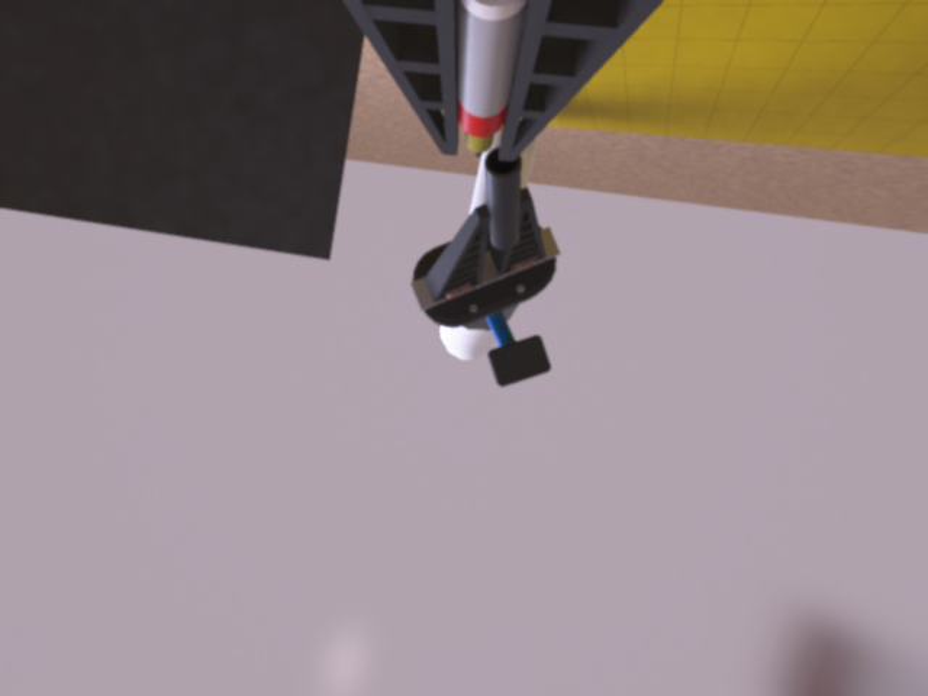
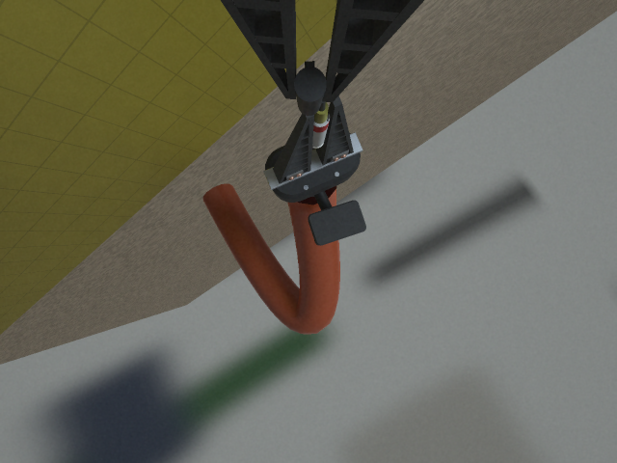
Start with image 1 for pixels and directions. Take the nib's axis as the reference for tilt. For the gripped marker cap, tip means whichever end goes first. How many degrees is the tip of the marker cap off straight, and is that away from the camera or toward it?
14°, away from the camera
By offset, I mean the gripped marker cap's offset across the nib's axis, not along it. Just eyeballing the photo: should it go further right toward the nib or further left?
It should go further left.
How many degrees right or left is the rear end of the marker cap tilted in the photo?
8° right.
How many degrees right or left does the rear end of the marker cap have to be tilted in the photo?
8° left.
